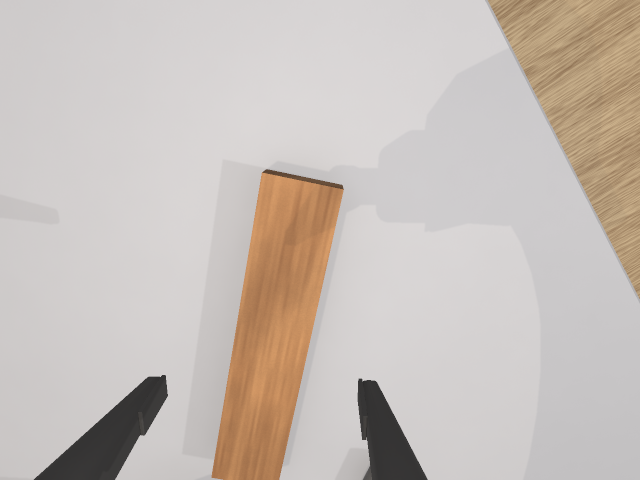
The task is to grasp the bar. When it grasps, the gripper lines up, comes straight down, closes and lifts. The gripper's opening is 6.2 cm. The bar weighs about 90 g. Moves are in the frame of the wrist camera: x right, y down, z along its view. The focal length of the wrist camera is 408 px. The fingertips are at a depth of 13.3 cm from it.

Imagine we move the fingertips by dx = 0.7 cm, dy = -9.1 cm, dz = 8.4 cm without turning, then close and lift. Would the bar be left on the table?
Yes

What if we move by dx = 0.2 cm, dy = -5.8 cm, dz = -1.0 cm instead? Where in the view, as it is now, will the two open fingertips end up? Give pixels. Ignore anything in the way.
(159, 205) and (366, 208)

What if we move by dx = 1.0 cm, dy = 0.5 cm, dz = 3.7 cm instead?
(224, 364) and (373, 367)

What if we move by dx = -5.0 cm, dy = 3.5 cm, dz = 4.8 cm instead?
(93, 424) and (233, 427)

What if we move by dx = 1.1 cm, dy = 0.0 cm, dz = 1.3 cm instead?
(210, 372) and (384, 375)
